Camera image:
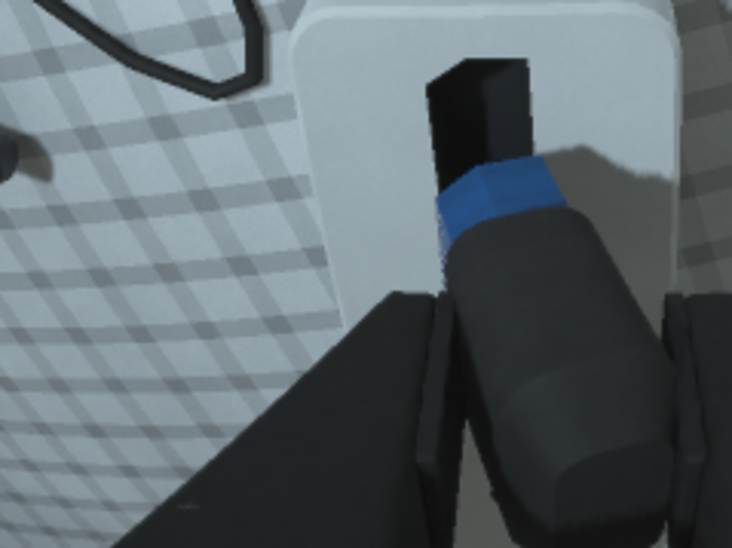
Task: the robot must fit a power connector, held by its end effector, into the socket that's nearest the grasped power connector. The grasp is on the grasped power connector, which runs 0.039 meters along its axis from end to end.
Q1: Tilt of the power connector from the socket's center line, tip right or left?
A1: Left
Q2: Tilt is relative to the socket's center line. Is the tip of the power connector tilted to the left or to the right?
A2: The tip is tilted to the left.
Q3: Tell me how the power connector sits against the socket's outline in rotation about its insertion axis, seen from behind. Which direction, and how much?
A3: Clockwise, 2 degrees
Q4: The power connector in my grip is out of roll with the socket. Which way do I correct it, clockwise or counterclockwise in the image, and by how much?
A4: Counterclockwise, by 2°.
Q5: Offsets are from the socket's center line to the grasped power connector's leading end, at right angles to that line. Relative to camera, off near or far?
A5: Far
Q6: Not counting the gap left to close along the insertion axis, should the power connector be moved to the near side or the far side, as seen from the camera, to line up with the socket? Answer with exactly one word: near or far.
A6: near
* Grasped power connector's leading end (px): (490, 241)
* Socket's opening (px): (482, 141)
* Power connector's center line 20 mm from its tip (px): (544, 366)
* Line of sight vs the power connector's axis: 44°
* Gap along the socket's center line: 11 mm
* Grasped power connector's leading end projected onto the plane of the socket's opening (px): (496, 180)
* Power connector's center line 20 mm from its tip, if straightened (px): (479, 371)
